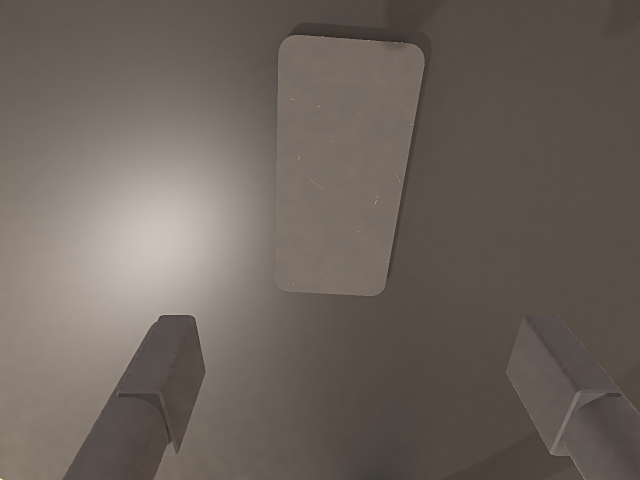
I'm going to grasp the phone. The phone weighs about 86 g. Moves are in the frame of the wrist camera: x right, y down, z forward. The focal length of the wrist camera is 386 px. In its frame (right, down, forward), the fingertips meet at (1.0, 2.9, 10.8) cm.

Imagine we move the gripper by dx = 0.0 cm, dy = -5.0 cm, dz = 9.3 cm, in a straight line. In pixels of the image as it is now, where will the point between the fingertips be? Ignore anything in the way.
(340, 200)

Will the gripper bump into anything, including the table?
No

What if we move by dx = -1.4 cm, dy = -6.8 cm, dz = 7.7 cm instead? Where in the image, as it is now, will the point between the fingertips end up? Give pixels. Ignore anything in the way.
(313, 159)

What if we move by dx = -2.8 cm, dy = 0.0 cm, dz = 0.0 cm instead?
(257, 345)
